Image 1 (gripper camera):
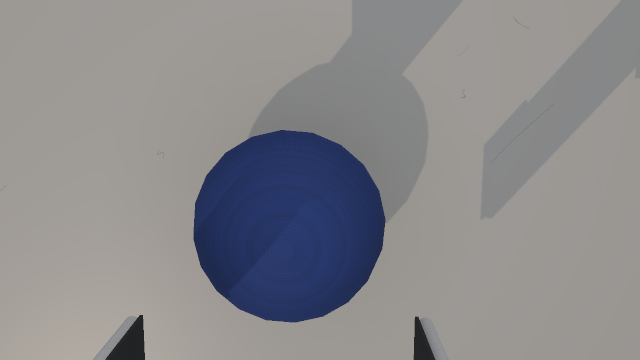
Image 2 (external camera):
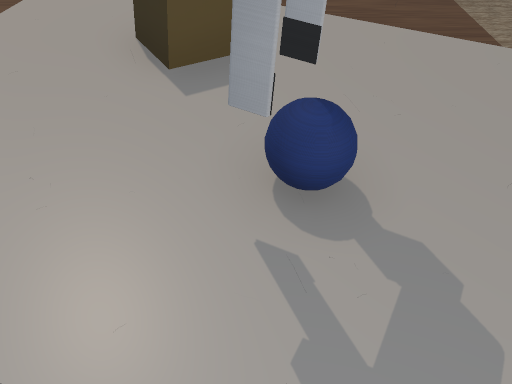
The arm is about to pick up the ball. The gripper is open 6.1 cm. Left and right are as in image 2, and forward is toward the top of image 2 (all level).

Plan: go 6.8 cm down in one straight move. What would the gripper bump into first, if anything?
The table
